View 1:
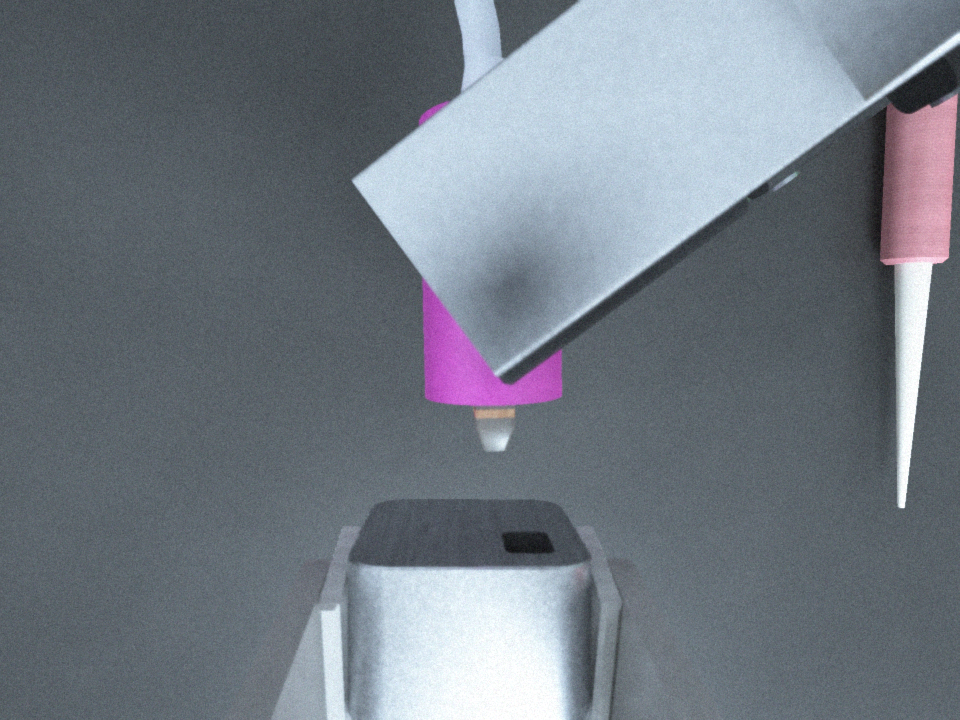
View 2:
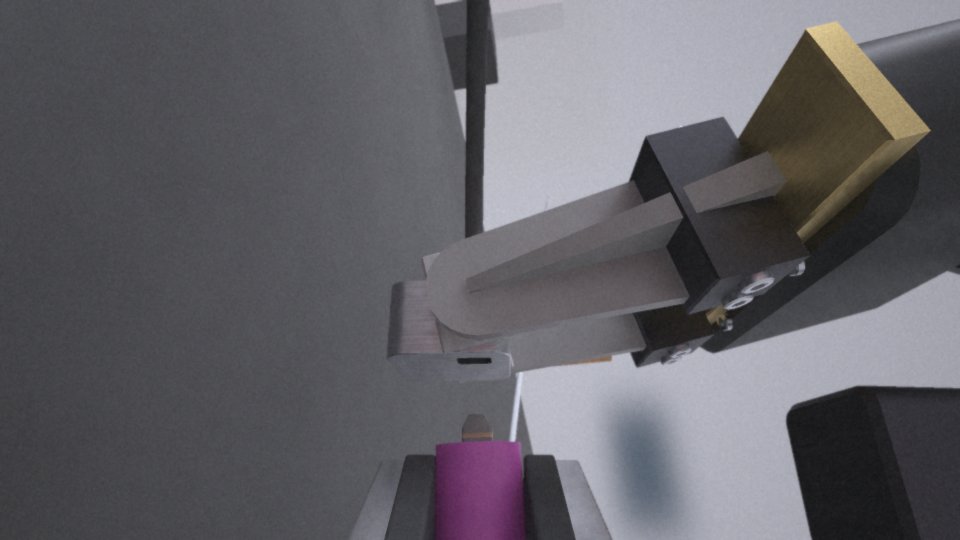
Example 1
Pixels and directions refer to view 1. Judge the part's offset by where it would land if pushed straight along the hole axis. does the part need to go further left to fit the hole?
no

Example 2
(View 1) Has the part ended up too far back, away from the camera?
No

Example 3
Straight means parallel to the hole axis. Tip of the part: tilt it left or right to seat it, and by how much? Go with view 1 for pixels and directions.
Left by 2°

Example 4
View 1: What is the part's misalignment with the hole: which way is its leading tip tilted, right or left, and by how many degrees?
Right, 2 degrees
